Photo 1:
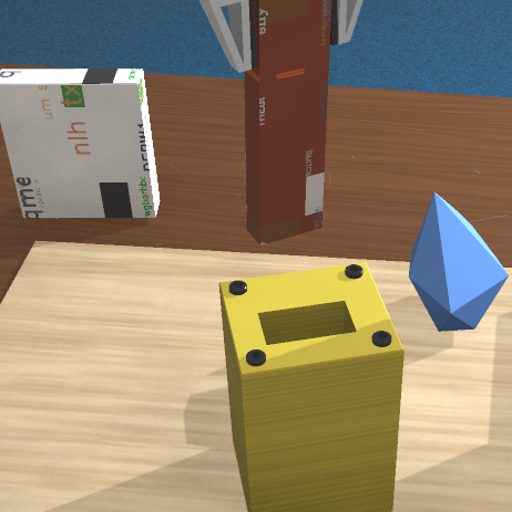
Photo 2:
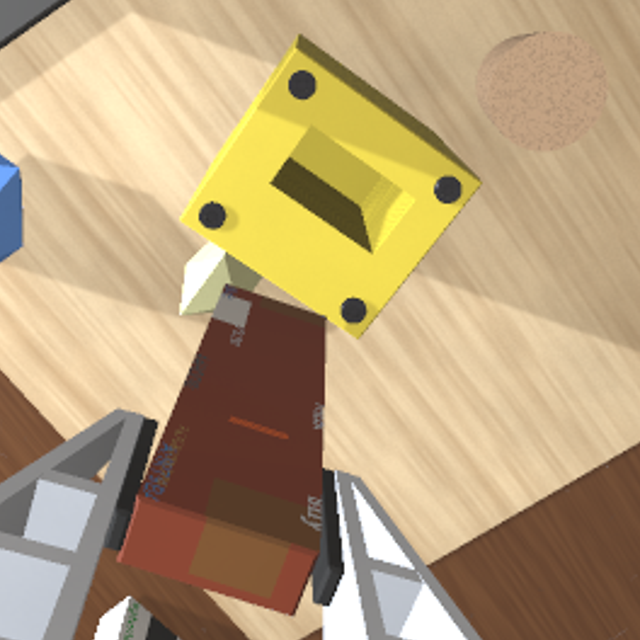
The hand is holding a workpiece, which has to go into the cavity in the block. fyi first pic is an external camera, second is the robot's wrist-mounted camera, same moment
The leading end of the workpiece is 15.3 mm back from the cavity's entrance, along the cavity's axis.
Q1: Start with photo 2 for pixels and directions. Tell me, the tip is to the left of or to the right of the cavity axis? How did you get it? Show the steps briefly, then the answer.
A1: Tip at [269, 319], cavity at [342, 191]
Gap along the axis ≈ 15.3 mm
Pushed straight in, it lands at [272, 295]
Its miss has a component of 70.7 px to the left
Scale that way ≈ 4.51 px/mm
Offset = 70.7 / 4.51 = 15.7 mm
=> left

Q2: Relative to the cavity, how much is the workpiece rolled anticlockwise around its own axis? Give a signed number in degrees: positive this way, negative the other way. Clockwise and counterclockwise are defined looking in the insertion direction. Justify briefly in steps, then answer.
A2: Across its tip, its midline runs from [221, 303] to [317, 335]
Matched to the cavity, that would run from [227, 291] to [310, 347]
So it's rolled about 17° anticlockwise
=> +17

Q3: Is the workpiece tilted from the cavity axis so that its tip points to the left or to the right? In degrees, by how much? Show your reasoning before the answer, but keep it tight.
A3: Tip at [269, 319]
50 mm back along its center line: [244, 432]
If it were straight, that would be at [255, 439]
The difference has a component of 10.6 px to the left
At about 6.57 px/mm, that's 10.6 / 6.57 = 1.6 mm
Its rear end leans asin(1.6 / 50) = 2° that way, so its tip points to the right
=> right, 2°

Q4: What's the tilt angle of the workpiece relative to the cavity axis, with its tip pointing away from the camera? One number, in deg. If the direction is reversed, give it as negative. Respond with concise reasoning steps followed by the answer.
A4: If it were straight, the workpiece would be seen about 22° from end-on
It's seen about 21° from end-on
Its rear end leans 22 - 21 = 1° nearer to the camera, so its tip points further from the camera
=> +1

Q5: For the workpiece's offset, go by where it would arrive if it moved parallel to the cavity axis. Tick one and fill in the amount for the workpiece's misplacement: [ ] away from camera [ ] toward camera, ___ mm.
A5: Away from camera, 23.9 mm

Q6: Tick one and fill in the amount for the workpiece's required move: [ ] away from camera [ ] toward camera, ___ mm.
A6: Toward camera, 23.9 mm
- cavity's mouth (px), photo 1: [306, 322]
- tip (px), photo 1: [284, 230]
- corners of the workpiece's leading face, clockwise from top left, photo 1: [248, 231], [306, 215], [319, 228], [260, 245]
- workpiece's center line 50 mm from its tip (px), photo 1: [286, 86]
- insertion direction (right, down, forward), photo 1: [0.01, 0.76, 0.65]
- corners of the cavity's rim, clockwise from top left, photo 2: [311, 124], [416, 199], [373, 255], [269, 183]
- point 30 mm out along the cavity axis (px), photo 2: [349, 227]
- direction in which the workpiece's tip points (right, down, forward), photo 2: [0.06, -0.30, 0.95]
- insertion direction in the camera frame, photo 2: [0.03, -0.32, 0.95]
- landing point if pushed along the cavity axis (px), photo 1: [285, 268]

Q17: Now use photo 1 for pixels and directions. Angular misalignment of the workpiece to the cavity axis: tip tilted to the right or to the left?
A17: left

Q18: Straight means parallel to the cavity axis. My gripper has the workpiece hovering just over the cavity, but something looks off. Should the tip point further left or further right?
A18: Further right.
